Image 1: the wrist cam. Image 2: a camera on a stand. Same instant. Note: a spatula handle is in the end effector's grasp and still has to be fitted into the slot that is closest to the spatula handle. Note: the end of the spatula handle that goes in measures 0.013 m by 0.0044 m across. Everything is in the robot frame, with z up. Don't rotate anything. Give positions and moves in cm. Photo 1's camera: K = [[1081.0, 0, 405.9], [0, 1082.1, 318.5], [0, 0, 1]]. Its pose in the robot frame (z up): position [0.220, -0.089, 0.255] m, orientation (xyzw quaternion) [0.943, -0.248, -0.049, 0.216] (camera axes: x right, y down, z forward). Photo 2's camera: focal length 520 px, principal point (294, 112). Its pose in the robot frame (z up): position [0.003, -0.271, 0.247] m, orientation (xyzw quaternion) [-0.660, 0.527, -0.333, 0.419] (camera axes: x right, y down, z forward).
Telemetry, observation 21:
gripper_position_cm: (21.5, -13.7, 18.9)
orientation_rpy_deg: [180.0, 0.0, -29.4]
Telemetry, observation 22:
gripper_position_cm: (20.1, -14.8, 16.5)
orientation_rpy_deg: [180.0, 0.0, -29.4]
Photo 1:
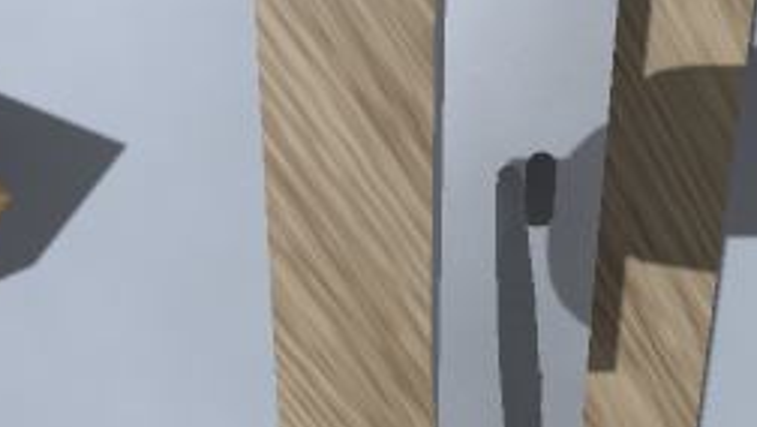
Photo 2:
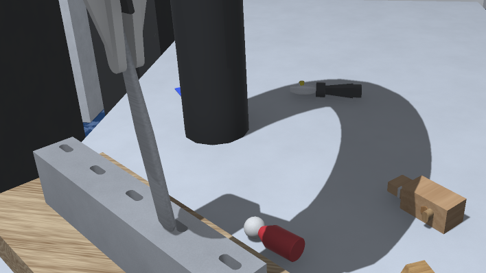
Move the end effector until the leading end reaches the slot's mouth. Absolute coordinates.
(20.6, -15.1, 16.3)
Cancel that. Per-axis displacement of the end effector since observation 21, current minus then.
(-1.4, -1.1, -2.4)
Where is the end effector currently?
(20.1, -14.8, 16.5)
